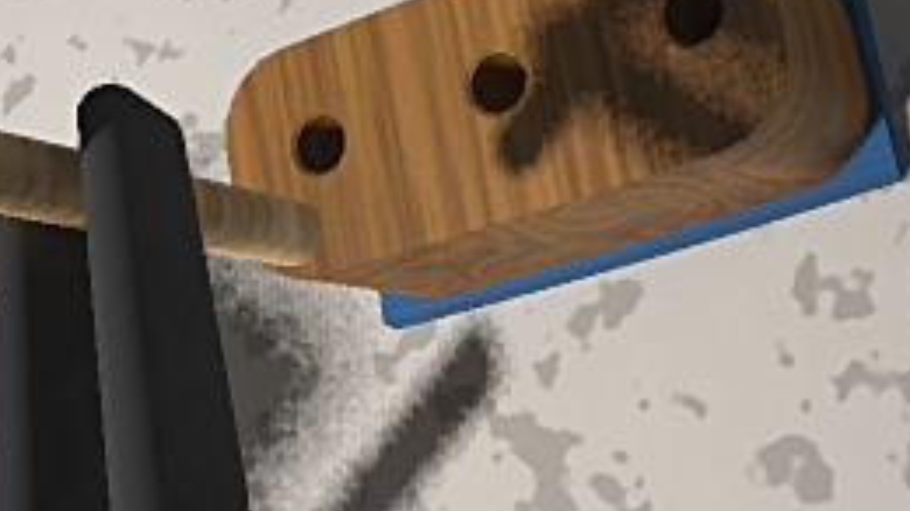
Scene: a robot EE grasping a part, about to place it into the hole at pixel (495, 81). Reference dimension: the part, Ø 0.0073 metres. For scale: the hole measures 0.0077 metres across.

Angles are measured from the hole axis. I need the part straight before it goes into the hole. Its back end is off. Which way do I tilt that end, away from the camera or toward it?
Toward the camera.
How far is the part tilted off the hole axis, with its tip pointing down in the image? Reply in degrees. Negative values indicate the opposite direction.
0
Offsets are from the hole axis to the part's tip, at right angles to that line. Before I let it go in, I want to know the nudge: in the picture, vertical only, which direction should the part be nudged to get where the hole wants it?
Up
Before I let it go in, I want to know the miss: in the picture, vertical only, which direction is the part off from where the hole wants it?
Down
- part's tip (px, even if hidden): (298, 233)
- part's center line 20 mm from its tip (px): (184, 210)
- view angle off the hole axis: 29°
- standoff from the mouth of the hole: 32 mm
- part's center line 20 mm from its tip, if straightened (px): (189, 213)
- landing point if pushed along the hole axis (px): (438, 258)
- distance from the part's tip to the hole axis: 23 mm
